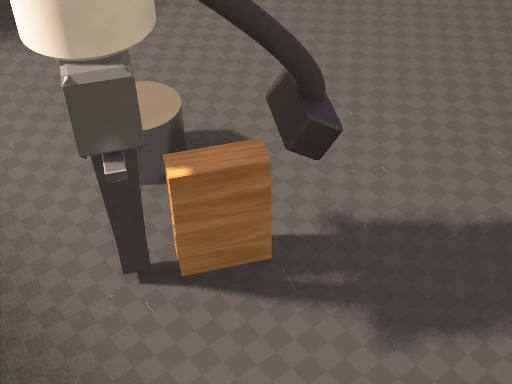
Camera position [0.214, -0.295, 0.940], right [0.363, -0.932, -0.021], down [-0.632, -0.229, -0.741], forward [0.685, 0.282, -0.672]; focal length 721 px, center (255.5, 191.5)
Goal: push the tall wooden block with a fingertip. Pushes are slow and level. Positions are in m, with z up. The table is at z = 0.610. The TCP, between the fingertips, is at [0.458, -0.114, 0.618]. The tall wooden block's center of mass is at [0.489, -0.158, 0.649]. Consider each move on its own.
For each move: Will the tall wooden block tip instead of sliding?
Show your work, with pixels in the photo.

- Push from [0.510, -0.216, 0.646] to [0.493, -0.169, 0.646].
Center of mass: [220, 209]
Path: [325, 212] to [240, 213]
The push is 0.036 m up, and the edge of the base is 0.028 m past the center of mass.
Tipping takes table friction over about 0.8, and most tables have less.
Answer: No.

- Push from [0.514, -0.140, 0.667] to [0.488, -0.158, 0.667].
Center of mass: [220, 209]
Path: [208, 153] to [217, 187]
The push is 0.057 m up, and the edge of the base is 0.011 m past the center of mass.
Tipping takes table friction over about 0.2, and most tables have more.
Answer: Yes.

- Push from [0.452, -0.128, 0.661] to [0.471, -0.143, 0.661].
Center of mass: [220, 209]
Path: [141, 225] to [182, 209]
The push is 0.051 m up, and the edge of the base is 0.029 m past the center of mass.
Tipping takes table friction over about 0.6, and most tables have less.
Answer: No.

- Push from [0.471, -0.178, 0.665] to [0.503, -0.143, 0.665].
Center of mass: [220, 209]
Path: [239, 218] to [204, 168]
The push is 0.055 m up, and the edge of the base is 0.011 m past the center of mass.
Tipping takes table friction over about 0.2, and most tables have more.
Answer: Yes.

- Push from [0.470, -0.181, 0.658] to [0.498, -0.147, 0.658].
Center of mass: [220, 209]
Path: [243, 229] to [207, 184]
The push is 0.048 m up, and the edge of the base is 0.011 m past the center of mass.
Tipping takes table friction over about 0.2, and most tables have more.
Answer: Yes.
